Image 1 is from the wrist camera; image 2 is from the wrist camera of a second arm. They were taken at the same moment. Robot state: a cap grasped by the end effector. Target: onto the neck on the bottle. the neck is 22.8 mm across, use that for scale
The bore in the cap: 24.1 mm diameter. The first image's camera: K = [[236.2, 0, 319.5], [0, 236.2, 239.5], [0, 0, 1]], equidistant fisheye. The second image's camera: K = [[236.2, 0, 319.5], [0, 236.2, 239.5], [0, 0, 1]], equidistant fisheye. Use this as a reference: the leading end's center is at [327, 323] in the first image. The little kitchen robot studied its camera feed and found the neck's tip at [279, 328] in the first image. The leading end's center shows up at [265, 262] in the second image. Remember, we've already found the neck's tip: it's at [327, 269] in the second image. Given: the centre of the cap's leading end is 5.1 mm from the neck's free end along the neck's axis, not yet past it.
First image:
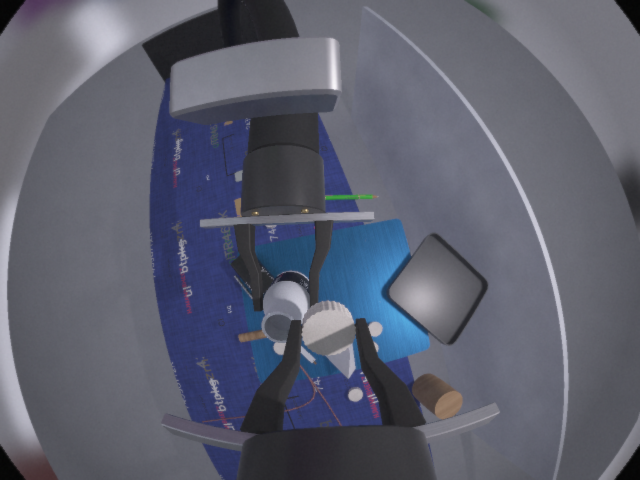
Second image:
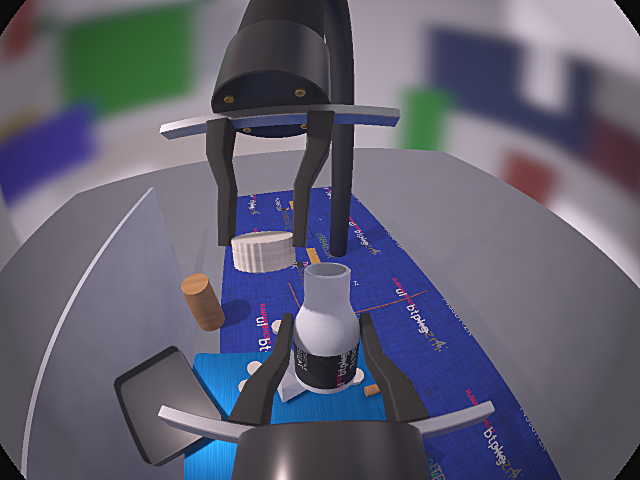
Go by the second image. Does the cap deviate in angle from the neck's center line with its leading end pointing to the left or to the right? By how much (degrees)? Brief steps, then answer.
Leading end at [265, 262]
10 mm back along its center line: [263, 241]
If it were straight, that would be at [263, 241]
The difference has a component of 0.8 px to the left
At about 2.15 px/mm, that's 0.8 / 2.15 = 0.4 mm
Its tail end leans asin(0.4 / 10) = 2° that way, so its leading end points to the right
Final answer: 2° right
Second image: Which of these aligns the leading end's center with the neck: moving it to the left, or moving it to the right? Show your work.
Leading end at [265, 262], neck at [327, 269]
Gap along the axis ≈ 5.1 mm
Pushed straight on, it lands at [265, 272]
Its miss has a component of 61.9 px to the left
Scale that way ≈ 2.1 px/mm
Offset = 61.9 / 2.1 = 29.5 mm
Final answer: Right
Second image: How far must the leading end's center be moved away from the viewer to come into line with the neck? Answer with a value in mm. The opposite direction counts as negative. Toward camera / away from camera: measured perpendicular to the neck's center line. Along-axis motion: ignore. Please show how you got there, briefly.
The second image: leading end at [265, 262], neck at [327, 269]
The first image: leading end at [327, 323], neck at [279, 328]
Let g be the gap along the axis, d the offset away from the second image's camera, and s the offset to the right in the second image
s ≈ -29.5 mm
In the second image it looks 2.7 mm out along the axis: 0.95 g + 0.32 d + 0.04 s = 2.7
In the first image it looks -10.8 mm out along the axis: 0.51 g + 0.77 d + 0.39 s = -10.8
Solving: g = 4.9 mm, d = -2.3 mm
Final answer: 2.3
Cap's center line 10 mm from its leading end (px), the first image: [328, 331]
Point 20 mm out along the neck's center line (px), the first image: [273, 345]
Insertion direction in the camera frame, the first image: [0.00, -0.13, 0.99]
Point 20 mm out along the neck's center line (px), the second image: [327, 228]
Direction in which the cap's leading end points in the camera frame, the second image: [0.04, 0.98, 0.21]
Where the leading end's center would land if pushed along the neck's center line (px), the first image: [327, 319]
